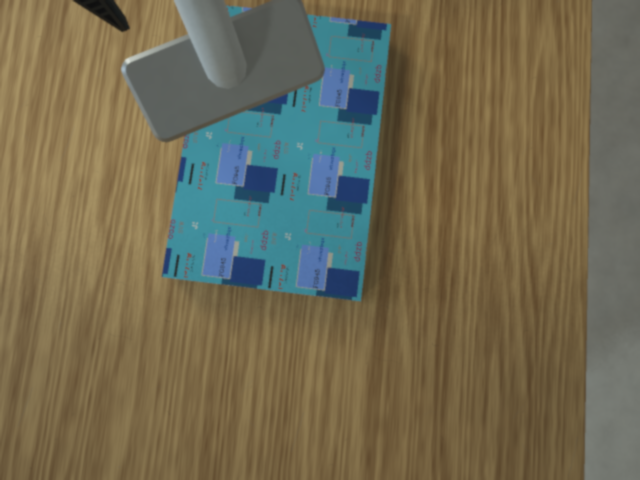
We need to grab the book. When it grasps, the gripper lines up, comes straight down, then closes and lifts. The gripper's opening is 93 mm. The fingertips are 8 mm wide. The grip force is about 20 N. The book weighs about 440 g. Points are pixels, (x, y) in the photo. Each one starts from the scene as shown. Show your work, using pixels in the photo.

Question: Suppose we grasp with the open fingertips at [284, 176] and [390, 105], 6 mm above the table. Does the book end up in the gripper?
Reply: Way in: a finger hits the book at [279, 166].
Answer: No

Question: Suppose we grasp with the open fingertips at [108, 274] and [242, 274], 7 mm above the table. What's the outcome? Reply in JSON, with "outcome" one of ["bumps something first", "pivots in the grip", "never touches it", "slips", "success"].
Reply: Way in: a finger hits the book at [239, 278].
Answer: {"outcome": "bumps something first"}
